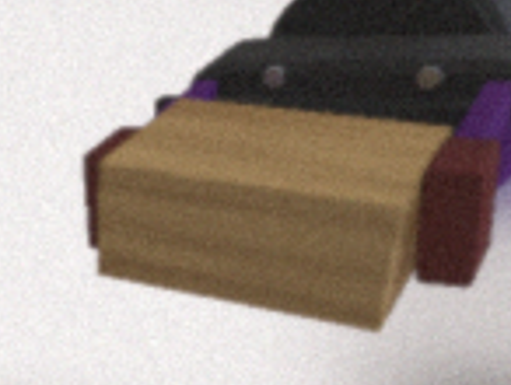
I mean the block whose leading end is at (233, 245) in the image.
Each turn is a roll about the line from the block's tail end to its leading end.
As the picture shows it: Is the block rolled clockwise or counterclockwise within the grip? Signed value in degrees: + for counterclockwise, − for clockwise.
-5
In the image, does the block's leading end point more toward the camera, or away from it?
Toward
